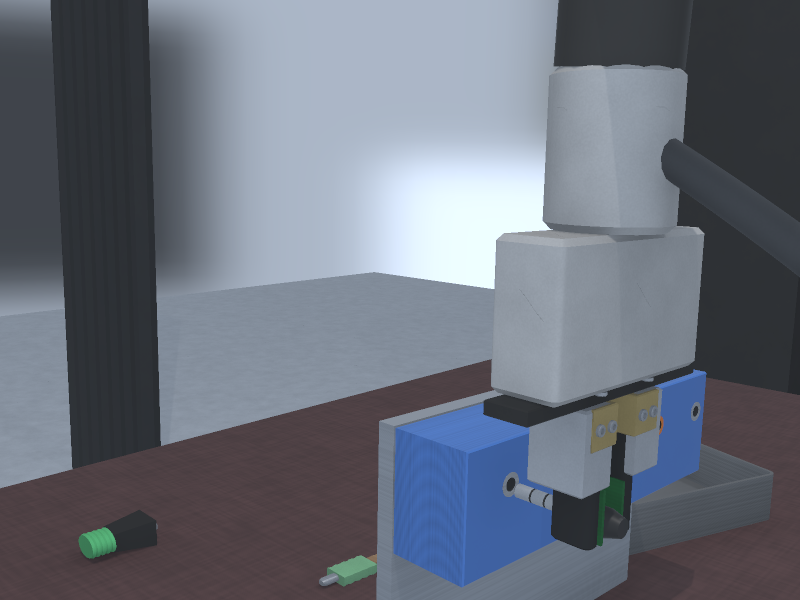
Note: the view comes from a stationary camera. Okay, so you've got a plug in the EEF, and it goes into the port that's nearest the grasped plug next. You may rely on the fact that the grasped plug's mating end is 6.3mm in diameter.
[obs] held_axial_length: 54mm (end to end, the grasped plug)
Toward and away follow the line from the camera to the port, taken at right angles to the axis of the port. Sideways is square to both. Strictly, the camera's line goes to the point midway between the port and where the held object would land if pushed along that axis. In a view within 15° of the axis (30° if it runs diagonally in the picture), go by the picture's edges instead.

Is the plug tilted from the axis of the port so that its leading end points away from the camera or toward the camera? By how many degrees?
0°

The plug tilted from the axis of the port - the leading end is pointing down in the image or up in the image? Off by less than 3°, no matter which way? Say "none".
none

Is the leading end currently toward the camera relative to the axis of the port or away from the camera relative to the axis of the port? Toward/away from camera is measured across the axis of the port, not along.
Toward

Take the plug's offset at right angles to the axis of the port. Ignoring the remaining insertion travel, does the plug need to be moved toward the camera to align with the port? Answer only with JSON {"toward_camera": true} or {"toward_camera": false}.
{"toward_camera": false}

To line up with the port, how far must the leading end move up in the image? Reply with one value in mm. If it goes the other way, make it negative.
+1

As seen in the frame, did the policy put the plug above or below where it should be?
Below
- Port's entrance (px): [510, 484]
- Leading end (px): [516, 489]
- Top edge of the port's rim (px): [513, 477]
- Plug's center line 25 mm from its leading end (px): [563, 506]
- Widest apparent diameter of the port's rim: 15 px
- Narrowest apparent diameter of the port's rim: 8 px
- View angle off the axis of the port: 55°
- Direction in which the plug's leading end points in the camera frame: [-0.69, -0.13, 0.71]
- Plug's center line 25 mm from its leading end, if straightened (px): [563, 506]
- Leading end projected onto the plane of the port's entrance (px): [505, 485]
